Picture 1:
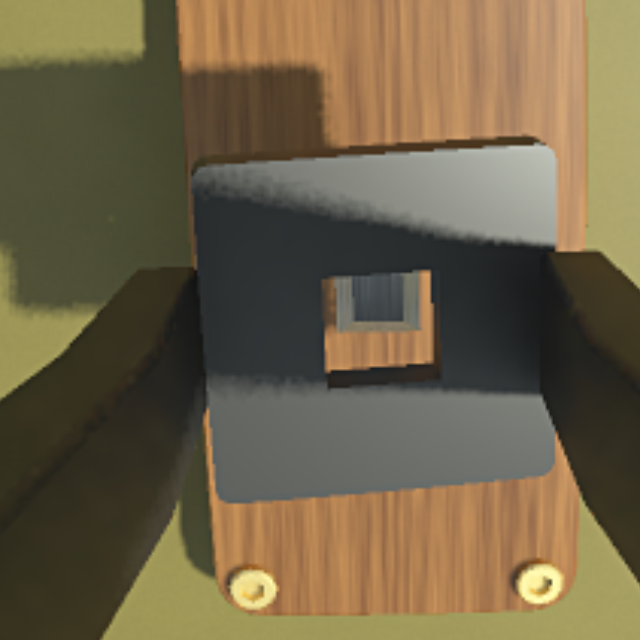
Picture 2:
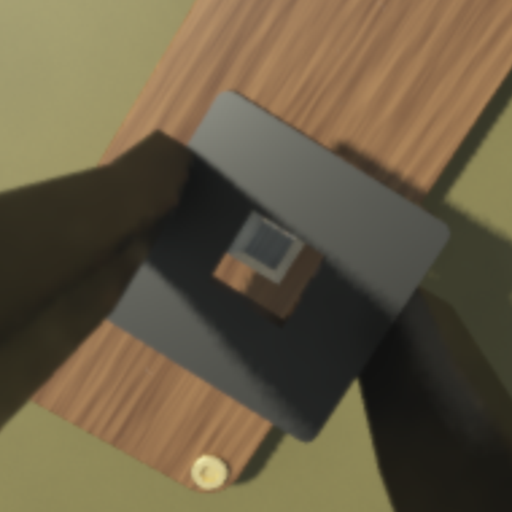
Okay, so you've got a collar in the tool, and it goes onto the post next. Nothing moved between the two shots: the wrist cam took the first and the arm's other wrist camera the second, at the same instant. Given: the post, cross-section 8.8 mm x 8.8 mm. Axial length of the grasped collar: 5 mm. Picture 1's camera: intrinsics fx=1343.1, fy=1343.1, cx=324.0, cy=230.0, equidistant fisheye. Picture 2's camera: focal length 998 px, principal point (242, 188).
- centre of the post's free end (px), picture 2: (268, 246)
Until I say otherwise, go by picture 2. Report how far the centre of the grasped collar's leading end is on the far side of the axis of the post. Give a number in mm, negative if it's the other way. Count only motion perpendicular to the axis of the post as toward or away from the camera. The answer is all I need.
0.4
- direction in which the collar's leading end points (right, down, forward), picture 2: [0.10, -0.12, 0.99]
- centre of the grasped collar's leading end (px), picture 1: (376, 314)
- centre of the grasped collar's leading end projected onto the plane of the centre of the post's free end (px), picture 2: (267, 248)
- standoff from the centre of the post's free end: 6.9 mm
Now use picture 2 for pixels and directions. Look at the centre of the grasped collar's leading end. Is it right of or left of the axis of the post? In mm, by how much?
left, 0.2 mm
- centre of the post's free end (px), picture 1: (377, 297)
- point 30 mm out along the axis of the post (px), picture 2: (281, 317)
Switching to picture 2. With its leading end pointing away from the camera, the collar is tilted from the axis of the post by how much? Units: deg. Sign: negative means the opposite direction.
5.7
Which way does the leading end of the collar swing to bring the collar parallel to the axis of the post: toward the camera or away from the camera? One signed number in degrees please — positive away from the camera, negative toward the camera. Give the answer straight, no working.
-5.7
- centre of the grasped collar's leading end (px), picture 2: (270, 262)
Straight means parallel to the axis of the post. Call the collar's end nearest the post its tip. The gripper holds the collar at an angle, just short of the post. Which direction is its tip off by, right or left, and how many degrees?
Right, 5.8 degrees
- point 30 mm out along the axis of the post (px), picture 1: (373, 406)
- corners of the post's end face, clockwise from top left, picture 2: (262, 221), (294, 240), (274, 271), (243, 252)
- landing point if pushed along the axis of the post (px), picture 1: (376, 293)
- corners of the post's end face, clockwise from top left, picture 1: (351, 273), (402, 272), (403, 320), (353, 322)
